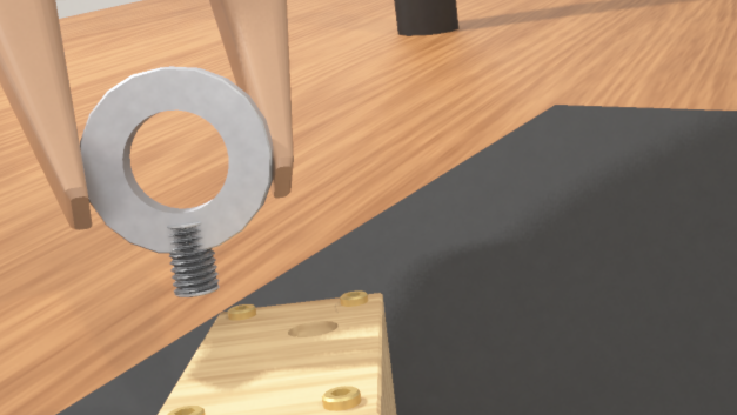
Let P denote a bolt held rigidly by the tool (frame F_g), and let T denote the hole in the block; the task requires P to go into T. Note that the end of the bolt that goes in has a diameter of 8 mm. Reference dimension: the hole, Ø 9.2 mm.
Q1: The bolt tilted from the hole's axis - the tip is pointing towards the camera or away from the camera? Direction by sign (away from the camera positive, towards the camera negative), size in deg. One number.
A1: 0
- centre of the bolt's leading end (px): (197, 291)
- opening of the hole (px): (313, 329)
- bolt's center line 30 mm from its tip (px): (173, 123)
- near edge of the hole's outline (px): (315, 336)
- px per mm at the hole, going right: 5.6
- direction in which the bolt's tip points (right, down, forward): [0.10, 0.99, 0.12]
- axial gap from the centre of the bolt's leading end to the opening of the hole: 10 mm
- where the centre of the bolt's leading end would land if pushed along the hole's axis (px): (205, 347)
